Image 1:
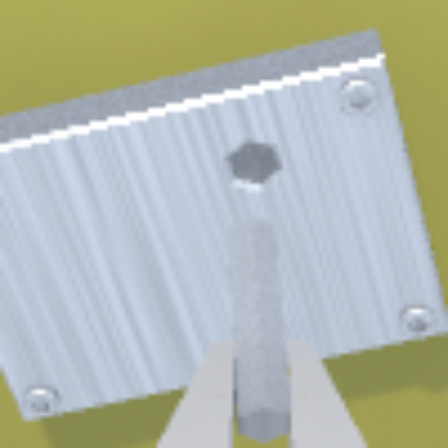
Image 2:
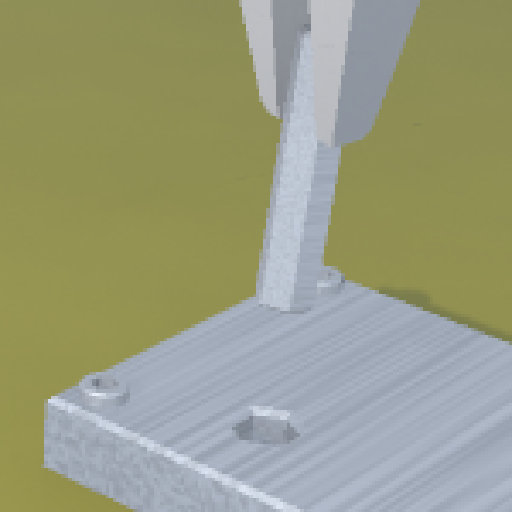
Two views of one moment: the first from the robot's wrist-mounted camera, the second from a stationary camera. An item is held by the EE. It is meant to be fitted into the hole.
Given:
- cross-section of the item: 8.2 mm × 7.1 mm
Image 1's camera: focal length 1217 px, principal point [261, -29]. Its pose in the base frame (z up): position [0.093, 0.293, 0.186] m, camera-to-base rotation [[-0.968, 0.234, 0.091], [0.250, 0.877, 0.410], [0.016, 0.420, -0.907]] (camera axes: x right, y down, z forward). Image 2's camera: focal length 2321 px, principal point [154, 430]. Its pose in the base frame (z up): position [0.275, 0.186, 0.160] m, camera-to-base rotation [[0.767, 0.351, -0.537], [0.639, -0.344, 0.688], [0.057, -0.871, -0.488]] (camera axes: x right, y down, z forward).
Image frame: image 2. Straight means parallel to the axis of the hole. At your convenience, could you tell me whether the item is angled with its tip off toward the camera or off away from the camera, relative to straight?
Toward
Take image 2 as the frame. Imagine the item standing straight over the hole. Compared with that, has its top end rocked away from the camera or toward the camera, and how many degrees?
Away from the camera, 6 degrees.
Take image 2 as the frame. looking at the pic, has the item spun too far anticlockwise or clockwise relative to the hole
clockwise
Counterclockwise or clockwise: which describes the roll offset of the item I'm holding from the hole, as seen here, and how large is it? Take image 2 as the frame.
Clockwise, 15°.
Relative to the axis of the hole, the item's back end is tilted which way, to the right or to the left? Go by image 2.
right
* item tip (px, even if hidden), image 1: [252, 234]
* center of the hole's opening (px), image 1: [254, 166]
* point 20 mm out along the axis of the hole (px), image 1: [255, 238]
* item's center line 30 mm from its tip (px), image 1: [261, 388]
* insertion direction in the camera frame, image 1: [-0.02, -0.42, 0.91]
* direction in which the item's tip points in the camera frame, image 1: [-0.05, -0.52, 0.85]
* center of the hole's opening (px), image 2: [266, 425]
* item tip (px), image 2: [283, 303]
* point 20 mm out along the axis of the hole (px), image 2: [279, 289]
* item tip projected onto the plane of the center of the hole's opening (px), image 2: [272, 425]
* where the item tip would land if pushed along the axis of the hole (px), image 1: [251, 169]
